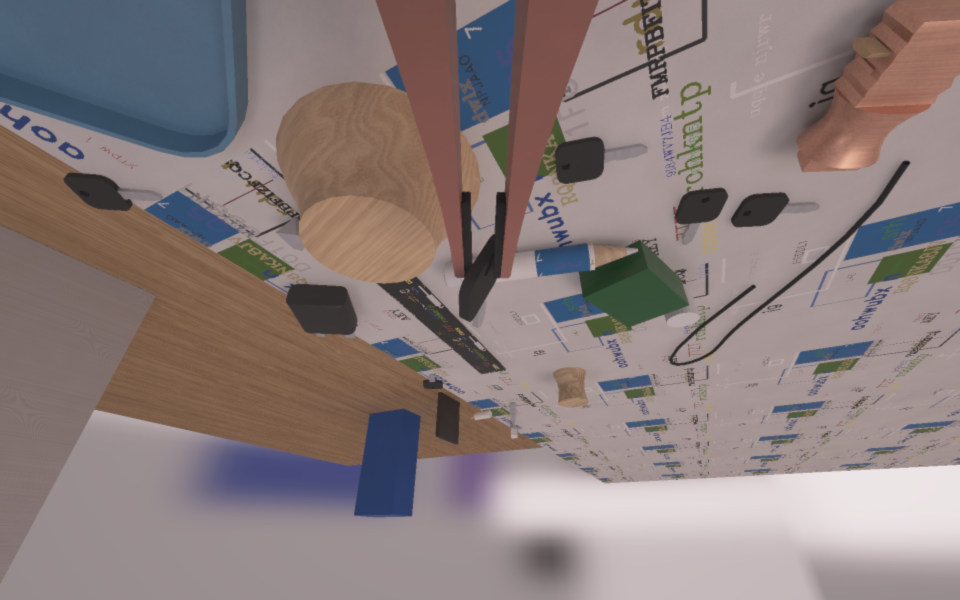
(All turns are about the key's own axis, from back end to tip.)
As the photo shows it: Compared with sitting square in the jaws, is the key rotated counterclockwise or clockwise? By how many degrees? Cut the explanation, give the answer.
27.1 degrees clockwise
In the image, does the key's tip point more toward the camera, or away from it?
Away
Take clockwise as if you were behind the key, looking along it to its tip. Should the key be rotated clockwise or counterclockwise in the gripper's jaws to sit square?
Counterclockwise
